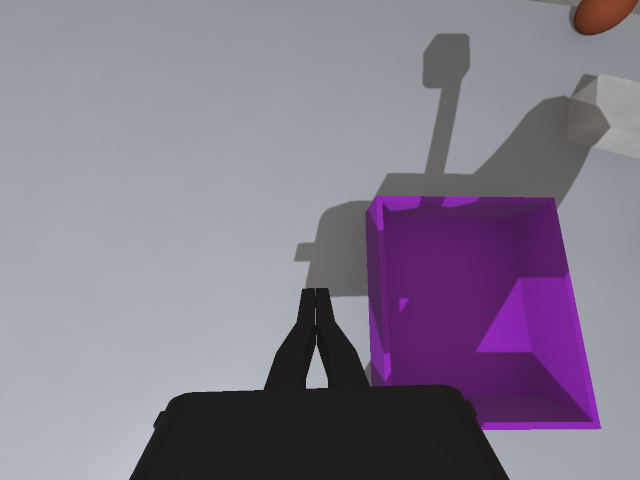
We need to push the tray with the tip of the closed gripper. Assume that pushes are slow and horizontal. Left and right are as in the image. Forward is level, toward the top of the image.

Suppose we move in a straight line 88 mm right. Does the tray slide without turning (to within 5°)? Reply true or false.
true

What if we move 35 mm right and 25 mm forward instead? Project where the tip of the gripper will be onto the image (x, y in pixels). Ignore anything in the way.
(366, 262)
